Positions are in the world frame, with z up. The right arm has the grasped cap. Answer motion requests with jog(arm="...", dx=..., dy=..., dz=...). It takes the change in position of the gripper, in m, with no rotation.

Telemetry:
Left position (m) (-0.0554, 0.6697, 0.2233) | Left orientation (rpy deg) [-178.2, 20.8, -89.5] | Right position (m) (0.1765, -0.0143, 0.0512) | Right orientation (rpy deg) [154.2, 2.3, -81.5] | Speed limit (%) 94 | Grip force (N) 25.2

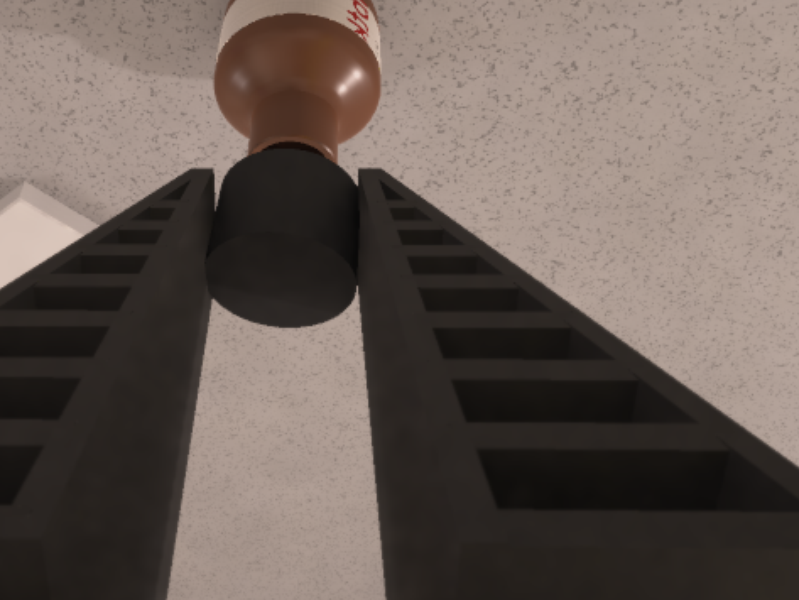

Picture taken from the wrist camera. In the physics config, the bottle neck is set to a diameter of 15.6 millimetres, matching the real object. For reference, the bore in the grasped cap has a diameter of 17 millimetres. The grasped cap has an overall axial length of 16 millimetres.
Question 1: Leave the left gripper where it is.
jog(arm="left", dx=0.0000, dy=0.0000, dz=0.0000)
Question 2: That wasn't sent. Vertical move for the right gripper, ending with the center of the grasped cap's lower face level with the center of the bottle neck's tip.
jog(arm="right", dx=0.0000, dy=0.0000, dz=-0.0125)
